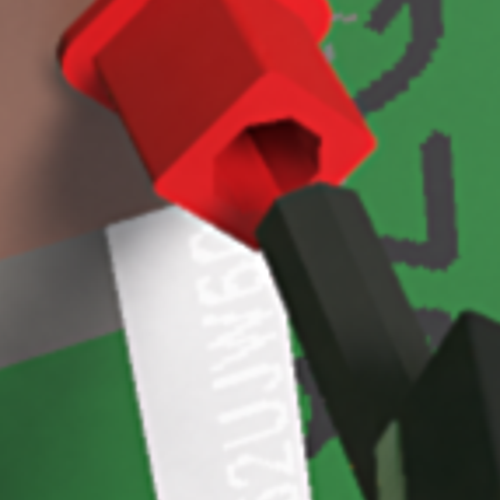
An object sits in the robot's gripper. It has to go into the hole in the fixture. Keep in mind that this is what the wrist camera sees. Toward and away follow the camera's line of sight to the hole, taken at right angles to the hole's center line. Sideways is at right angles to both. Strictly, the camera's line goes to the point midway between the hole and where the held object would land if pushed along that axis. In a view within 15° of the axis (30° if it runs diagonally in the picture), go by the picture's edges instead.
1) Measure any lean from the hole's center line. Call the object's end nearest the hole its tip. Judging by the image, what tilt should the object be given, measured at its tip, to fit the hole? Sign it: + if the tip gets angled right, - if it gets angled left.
-4°

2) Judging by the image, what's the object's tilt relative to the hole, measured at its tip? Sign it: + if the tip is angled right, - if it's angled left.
4°
